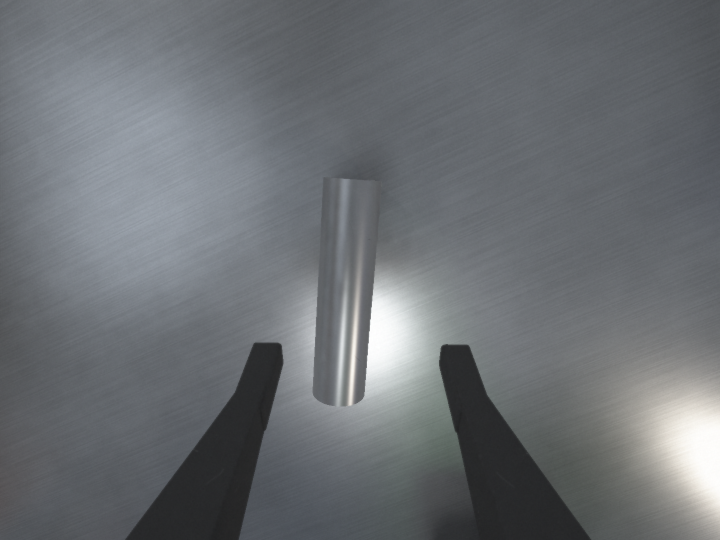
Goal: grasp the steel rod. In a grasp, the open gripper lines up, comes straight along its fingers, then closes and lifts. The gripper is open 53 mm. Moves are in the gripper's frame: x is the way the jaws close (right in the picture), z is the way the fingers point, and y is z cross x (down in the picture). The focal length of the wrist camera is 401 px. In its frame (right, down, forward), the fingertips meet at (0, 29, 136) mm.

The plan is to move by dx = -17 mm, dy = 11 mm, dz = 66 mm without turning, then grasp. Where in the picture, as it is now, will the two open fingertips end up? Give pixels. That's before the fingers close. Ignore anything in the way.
(273, 284) and (380, 285)

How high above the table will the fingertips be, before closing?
13 mm

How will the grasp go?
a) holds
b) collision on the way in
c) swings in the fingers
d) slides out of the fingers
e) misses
a

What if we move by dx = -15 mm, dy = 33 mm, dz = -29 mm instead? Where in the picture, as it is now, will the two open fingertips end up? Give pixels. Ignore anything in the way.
(228, 495) and (397, 497)

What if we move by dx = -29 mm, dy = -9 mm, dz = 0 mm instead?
(190, 330) and (352, 331)

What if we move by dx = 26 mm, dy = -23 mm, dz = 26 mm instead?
(360, 258) and (503, 260)

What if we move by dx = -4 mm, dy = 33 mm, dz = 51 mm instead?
(299, 338) and (408, 339)
